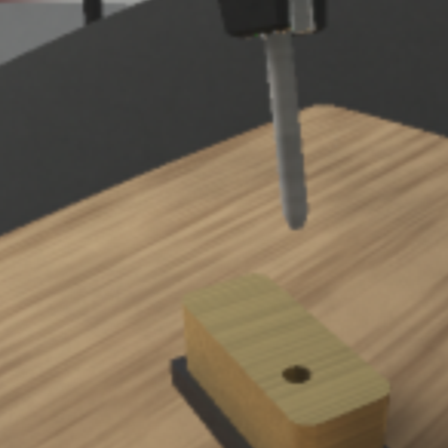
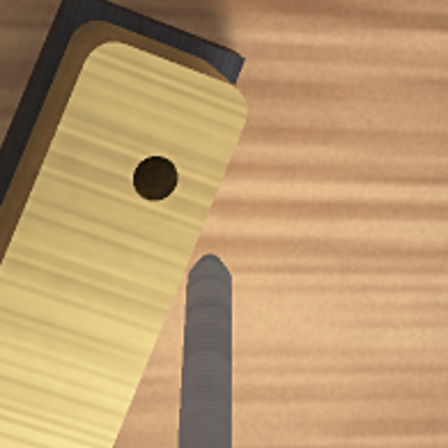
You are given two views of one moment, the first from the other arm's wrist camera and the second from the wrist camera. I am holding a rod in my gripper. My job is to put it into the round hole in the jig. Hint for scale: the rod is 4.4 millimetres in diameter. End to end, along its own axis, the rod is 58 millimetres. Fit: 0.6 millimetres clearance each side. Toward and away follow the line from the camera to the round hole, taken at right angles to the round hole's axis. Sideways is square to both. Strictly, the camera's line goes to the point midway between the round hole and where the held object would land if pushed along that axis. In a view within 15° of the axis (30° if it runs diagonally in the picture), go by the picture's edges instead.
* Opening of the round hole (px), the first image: (297, 374)
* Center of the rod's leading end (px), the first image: (296, 228)
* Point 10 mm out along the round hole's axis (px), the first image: (297, 331)
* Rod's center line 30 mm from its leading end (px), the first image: (279, 53)
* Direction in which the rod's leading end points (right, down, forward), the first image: [0.10, 0.96, 0.24]
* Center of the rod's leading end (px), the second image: (209, 264)
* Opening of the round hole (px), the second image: (155, 178)
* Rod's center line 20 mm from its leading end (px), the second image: (206, 402)
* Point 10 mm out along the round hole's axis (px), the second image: (169, 201)
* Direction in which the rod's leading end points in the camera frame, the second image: [0.00, -0.32, 0.95]
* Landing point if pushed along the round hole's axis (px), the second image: (158, 179)
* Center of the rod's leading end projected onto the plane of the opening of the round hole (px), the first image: (295, 375)
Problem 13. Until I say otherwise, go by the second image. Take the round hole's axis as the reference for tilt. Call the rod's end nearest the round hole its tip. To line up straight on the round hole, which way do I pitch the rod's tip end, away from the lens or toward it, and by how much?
Away from the lens, 7.7°
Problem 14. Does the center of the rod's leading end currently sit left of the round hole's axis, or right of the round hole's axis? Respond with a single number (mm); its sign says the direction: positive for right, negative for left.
0
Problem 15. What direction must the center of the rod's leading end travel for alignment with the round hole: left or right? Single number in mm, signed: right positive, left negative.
0
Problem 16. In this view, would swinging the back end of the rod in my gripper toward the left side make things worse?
Yes
